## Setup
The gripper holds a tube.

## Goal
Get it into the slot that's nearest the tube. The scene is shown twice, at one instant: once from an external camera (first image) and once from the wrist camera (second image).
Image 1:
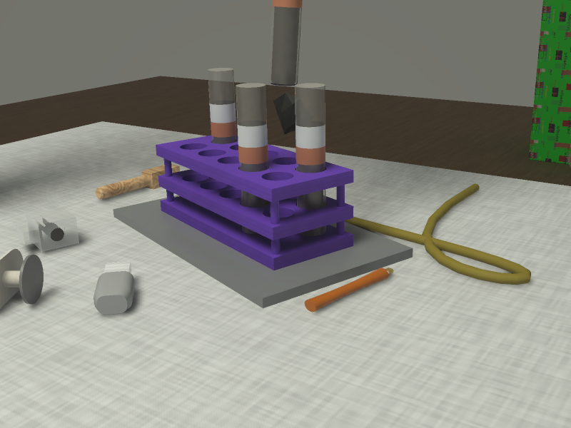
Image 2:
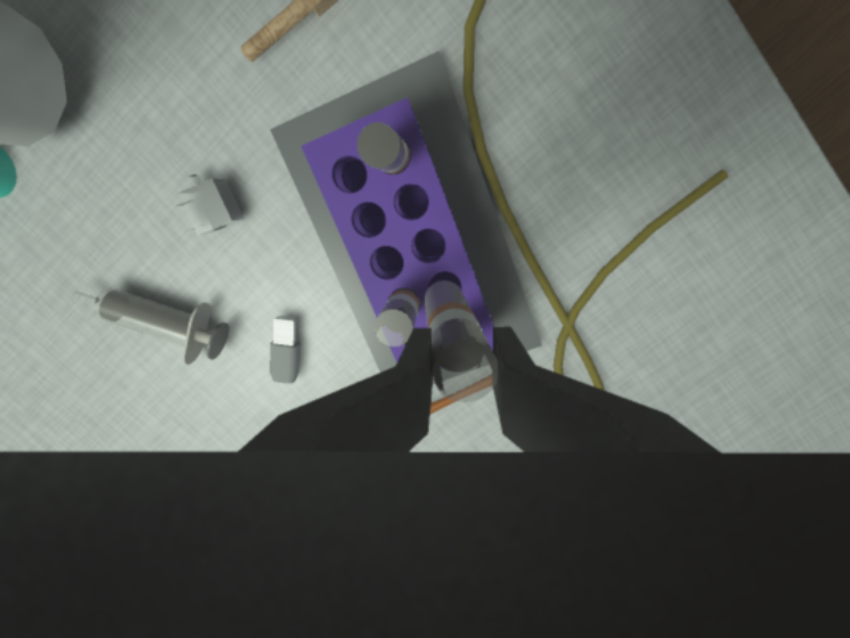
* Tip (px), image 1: (283, 84)
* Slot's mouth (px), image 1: (286, 160)
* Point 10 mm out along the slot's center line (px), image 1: (286, 145)
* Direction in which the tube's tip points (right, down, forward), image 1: [-0.05, 0.95, 0.30]
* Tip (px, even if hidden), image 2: (444, 299)
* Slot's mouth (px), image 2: (445, 288)
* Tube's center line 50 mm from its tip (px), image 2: (453, 329)
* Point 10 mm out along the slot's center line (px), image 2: (444, 291)
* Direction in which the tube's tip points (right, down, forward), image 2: [-0.03, -0.28, 0.96]
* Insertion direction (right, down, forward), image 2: [0.04, -0.28, 0.96]
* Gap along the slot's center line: 47 mm
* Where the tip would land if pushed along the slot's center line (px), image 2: (445, 281)
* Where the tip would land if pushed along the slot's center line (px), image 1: (284, 159)
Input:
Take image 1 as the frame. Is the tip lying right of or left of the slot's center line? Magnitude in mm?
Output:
Left, 1 mm
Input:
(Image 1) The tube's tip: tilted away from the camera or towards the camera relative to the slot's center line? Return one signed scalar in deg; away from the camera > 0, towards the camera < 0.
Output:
-1
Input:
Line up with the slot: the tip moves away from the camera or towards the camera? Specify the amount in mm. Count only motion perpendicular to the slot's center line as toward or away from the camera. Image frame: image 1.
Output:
Towards, 4 mm
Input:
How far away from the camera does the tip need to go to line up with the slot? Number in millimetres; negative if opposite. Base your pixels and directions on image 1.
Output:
-4
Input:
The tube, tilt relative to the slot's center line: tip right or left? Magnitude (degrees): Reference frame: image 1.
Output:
Left, 4°
